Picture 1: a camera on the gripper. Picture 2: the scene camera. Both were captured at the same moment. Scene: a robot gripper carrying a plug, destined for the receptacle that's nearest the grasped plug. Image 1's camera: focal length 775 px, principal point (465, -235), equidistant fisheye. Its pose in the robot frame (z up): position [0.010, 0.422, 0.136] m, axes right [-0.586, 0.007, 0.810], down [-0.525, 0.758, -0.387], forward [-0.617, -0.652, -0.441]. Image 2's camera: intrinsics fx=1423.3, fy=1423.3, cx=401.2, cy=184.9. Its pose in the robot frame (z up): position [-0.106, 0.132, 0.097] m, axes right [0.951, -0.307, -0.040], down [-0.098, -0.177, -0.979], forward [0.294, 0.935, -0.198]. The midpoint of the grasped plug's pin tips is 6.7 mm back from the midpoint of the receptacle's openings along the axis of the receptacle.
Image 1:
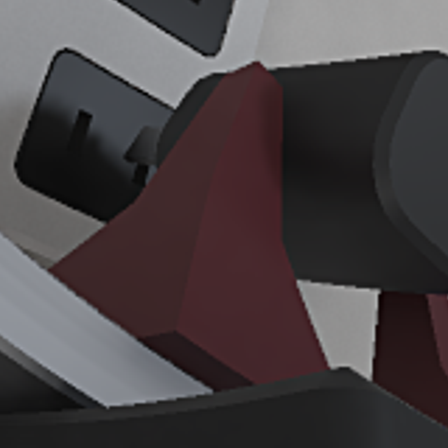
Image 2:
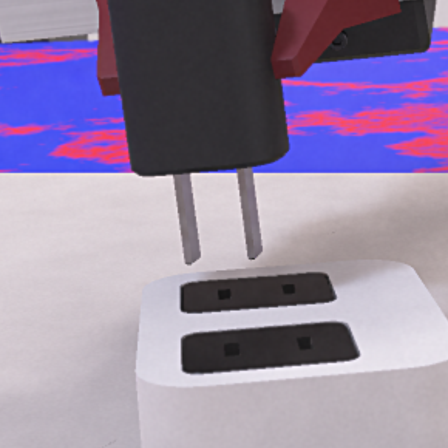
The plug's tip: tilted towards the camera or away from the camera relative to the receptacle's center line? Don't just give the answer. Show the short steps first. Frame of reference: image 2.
If it were straight, the plug would be seen about 76° from end-on
It's seen about 79° from end-on
Its tail end leans 79 - 76 = 3° away from the camera, so its tip points towards the camera
Final answer: towards
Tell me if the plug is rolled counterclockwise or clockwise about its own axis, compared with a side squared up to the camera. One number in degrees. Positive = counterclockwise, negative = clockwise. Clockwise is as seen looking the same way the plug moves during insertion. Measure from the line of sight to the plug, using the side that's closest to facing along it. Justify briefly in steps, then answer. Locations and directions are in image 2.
Across its tip, its midline runs from (189, 262) to (259, 256)
Square to the camera, that would run from (188, 264) to (260, 254)
So it's rolled about 16° clockwise
Final answer: -16
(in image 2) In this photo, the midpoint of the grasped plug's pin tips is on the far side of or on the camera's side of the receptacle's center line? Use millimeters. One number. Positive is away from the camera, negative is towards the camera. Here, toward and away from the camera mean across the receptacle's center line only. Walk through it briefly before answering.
Image 2: tip at (224, 259), receptacle at (256, 291)
Image 1: tip at (161, 170), receptacle at (112, 149)
Let g be the gap along the axis, d the offset away from image 2's camera, and s the offset to the right in image 2
s ≈ -5.9 mm
In image 2 it looks 6.8 mm out along the axis: 0.96 g + 0.27 d = 6.8
In image 1 it looks 3.9 mm across the axis (down is positive): 0.87 d - 0.5 s = 3.9
Solving: g = 6.8 mm, d = 1.1 mm
Final answer: 1.1
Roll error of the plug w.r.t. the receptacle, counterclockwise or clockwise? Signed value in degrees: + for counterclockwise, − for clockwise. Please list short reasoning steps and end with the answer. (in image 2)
Across its tip, its midline runs from (189, 262) to (259, 256)
Matched to the receptacle, that would run from (188, 264) to (260, 254)
So it's rolled about 17° clockwise
Final answer: -17
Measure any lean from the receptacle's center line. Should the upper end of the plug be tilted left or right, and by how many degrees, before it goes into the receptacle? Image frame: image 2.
Right, 4 degrees
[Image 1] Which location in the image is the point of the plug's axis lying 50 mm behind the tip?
(421, 179)
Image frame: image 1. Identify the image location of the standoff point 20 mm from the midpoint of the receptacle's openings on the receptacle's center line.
(182, 144)
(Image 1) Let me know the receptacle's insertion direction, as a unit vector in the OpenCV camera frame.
[-0.81, 0.39, 0.44]
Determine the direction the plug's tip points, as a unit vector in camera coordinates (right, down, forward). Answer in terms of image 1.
[-0.84, 0.31, 0.45]
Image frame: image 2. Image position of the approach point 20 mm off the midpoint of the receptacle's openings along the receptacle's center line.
(250, 192)
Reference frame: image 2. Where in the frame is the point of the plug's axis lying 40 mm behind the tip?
(197, 56)
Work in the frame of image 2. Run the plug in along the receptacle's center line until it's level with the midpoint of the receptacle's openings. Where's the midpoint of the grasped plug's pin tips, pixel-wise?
(226, 292)
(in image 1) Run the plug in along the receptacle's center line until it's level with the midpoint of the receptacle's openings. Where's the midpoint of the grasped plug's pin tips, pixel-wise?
(139, 171)
